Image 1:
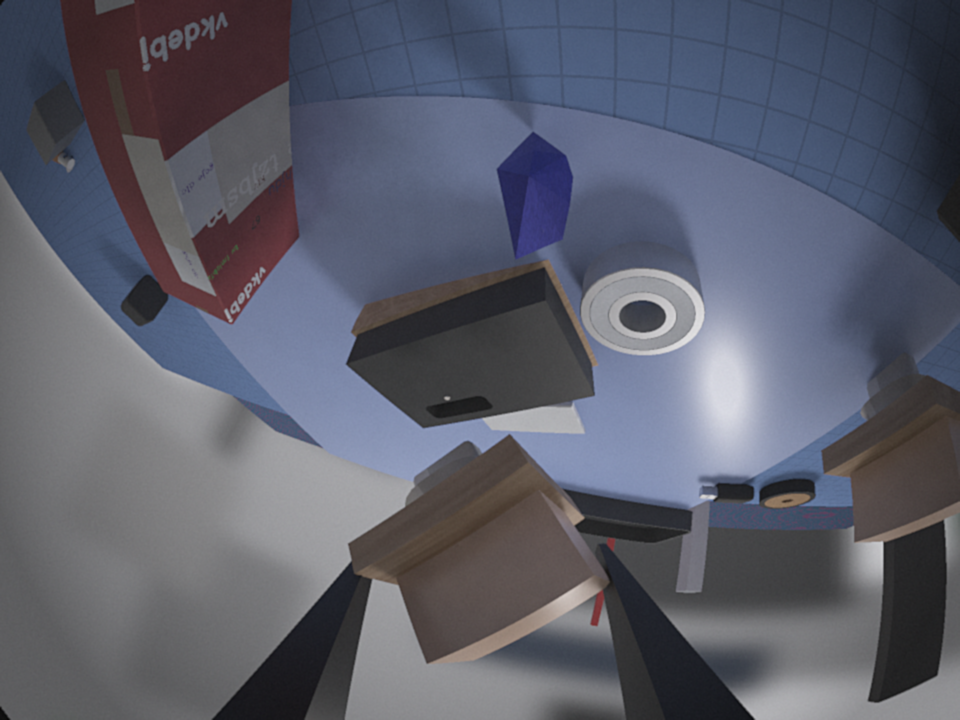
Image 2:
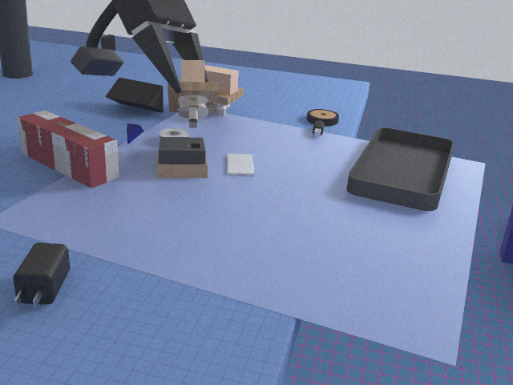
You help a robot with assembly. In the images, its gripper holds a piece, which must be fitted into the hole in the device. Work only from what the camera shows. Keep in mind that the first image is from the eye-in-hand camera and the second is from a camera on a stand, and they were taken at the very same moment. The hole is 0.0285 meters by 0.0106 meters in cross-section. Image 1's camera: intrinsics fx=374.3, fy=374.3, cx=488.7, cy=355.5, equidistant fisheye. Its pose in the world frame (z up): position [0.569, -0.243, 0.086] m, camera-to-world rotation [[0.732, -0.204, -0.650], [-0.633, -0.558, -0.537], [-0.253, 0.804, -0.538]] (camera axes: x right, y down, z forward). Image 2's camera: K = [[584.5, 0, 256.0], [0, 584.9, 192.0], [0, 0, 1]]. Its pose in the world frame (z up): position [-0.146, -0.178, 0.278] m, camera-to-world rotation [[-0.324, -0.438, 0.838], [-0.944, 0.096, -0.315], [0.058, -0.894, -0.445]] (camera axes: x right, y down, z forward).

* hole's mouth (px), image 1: [458, 407]
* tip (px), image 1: [445, 464]
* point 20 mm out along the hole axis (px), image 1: [451, 452]
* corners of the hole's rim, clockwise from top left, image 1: [422, 407], [482, 394], [495, 408], [436, 419]
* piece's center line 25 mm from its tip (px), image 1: [470, 518]
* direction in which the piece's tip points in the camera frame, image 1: [-0.40, -0.53, 0.75]
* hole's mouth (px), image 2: [195, 146]
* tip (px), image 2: [193, 123]
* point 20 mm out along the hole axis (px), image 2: [195, 128]
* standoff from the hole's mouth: 25.8 mm
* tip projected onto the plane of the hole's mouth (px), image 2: [193, 145]
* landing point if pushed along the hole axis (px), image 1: [455, 404]

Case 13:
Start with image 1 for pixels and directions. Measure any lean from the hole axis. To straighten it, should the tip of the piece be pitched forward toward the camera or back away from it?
The tip should be pitched forward toward the camera.

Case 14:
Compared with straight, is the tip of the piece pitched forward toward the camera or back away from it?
The tip is pitched back away from the camera.

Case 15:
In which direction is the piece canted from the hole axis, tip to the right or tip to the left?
left

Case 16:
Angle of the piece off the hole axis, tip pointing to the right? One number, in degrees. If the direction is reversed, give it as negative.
-25

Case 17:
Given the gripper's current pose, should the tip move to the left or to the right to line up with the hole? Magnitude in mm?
1.4 mm right

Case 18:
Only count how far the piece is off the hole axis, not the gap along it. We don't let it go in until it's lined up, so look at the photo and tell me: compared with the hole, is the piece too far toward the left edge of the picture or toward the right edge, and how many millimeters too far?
Toward the left edge, 1.4 mm

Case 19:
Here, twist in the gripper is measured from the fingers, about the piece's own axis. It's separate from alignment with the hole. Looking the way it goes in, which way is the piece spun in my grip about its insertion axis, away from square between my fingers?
Counterclockwise

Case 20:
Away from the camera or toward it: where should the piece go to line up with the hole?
Away from it

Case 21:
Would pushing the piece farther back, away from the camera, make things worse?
No

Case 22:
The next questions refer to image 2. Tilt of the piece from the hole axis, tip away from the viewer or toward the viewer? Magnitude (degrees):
32° toward

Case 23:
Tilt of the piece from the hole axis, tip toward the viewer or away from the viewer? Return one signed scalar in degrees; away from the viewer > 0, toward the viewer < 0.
-32
